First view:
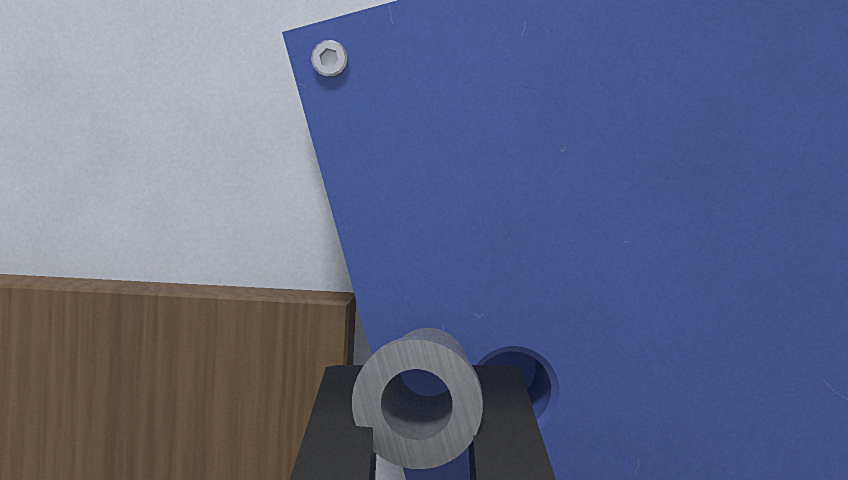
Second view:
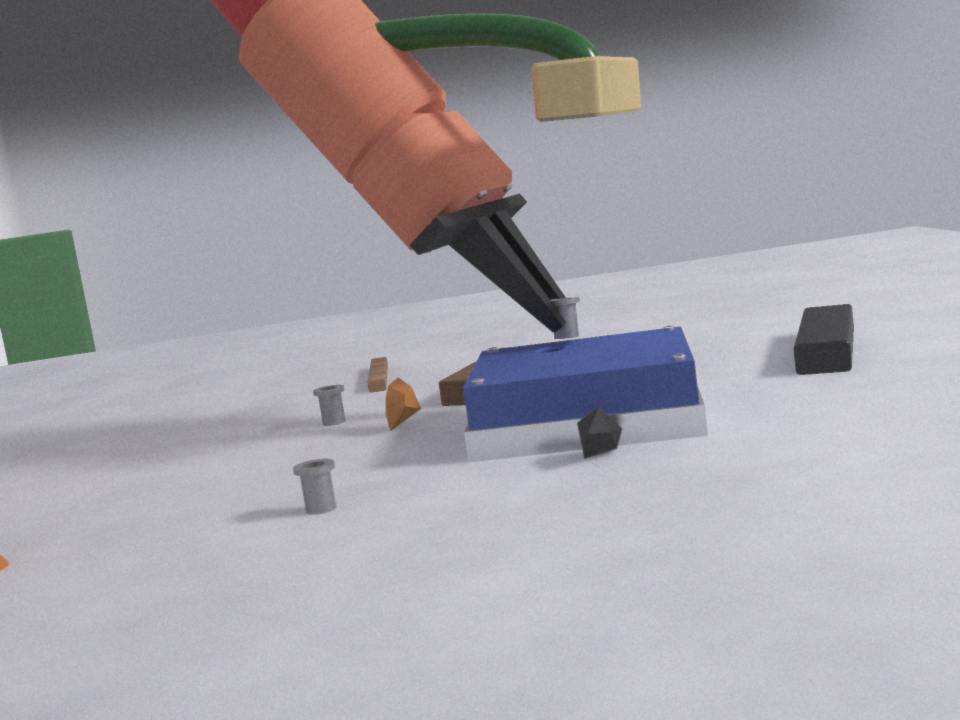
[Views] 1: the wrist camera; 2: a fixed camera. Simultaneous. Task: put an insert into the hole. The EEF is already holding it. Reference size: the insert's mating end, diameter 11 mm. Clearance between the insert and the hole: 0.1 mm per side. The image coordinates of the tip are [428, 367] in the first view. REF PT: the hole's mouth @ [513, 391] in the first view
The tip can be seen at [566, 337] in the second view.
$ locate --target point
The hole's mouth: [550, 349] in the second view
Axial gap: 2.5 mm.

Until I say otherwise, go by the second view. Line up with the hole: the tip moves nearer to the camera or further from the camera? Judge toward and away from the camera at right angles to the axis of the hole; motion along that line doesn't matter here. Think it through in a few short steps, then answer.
The second view: tip at [566, 337], hole at [550, 349]
The first view: tip at [428, 367], hole at [513, 391]
Let g be the gap along the axis, d the offset away from the second view's camera, and s the offset to the right in the second view
s ≈ 7.8 mm
In the second view it looks 4.3 mm out along the axis: 0.98 g + 0.18 d = 4.3
In the first view it looks -9.1 mm across the axis (right is positive): -0.99 d + 0.13 s = -9.1
Solving: g = 2.5 mm, d = 10.2 mm
Answer: nearer

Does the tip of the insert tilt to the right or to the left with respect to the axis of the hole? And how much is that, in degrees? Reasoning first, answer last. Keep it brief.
Tip at [566, 337]
10 mm back along its center line: [564, 314]
If it were straight, that would be at [563, 315]
The difference has a component of 0.6 px to the right
At about 2.28 px/mm, that's 0.6 / 2.28 = 0.3 mm
Its back end leans asin(0.3 / 10) = 2° that way, so its tip points to the left
Answer: left, 2°

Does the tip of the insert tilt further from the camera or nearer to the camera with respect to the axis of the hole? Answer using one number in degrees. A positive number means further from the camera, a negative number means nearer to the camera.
-5
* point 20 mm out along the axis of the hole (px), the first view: [537, 442]
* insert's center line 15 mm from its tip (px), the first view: [418, 399]
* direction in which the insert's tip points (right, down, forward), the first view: [0.09, -0.05, 0.99]
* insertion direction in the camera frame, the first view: [0.00, -0.05, 1.00]
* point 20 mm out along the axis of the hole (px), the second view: [544, 304]
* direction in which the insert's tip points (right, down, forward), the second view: [0.11, 0.99, 0.10]
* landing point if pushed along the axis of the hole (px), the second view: [567, 343]
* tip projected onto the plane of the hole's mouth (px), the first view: [428, 362]
